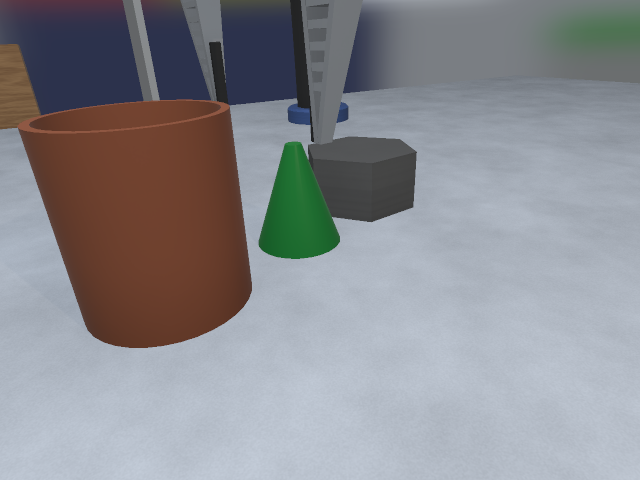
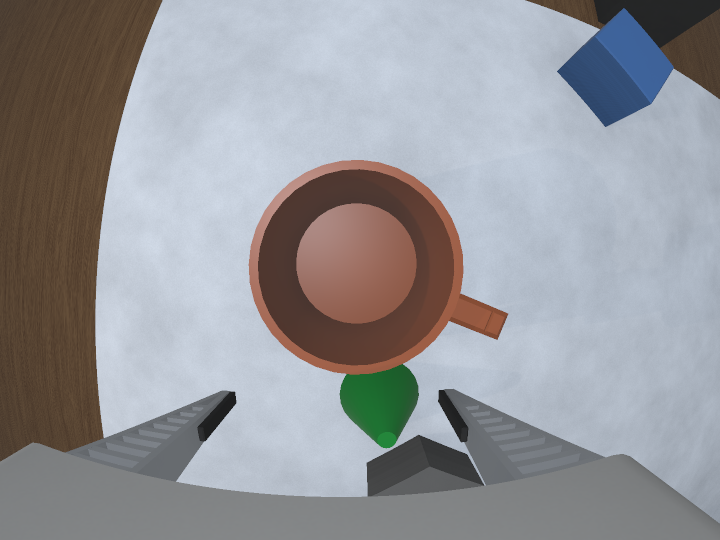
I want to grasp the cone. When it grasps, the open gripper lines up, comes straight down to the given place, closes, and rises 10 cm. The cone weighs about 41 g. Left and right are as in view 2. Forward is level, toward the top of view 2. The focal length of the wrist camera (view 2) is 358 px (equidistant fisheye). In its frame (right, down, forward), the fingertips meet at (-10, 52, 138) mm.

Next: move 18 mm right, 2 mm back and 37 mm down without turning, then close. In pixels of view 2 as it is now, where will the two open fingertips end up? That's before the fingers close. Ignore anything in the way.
(292, 374) and (455, 370)

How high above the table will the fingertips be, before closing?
37 mm

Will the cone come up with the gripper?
No.

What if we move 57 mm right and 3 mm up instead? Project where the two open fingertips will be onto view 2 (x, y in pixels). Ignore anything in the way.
(372, 405) and (561, 386)

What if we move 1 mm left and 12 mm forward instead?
(231, 370) and (437, 368)

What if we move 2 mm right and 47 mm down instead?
(266, 365) and (421, 362)

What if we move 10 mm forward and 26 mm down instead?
(251, 357) and (427, 355)

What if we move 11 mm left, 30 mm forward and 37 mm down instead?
(236, 313) and (403, 311)

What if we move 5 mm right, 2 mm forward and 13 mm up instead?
(237, 405) and (458, 402)

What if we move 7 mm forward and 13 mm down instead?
(243, 371) and (431, 369)
